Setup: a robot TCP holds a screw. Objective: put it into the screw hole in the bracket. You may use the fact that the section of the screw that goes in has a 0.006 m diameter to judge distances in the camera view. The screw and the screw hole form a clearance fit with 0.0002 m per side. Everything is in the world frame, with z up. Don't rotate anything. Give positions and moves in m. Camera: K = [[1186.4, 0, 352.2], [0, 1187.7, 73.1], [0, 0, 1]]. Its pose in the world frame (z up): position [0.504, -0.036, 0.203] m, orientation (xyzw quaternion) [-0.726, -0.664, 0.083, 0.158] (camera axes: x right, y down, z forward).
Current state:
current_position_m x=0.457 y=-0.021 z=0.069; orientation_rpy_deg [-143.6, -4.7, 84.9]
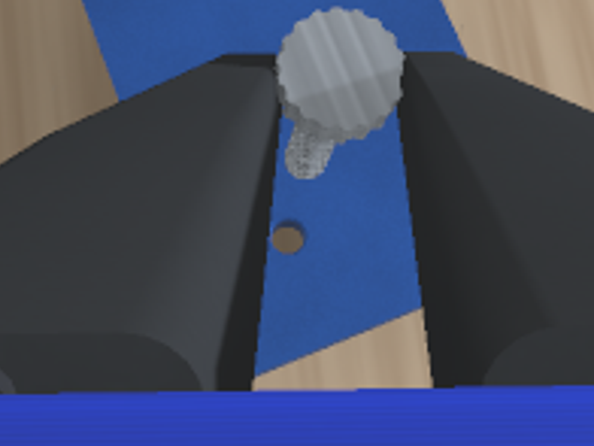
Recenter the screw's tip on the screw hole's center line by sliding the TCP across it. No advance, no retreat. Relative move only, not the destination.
x=-0.002 y=0.000 z=0.000

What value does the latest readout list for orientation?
[-143.6, -4.7, 84.9]
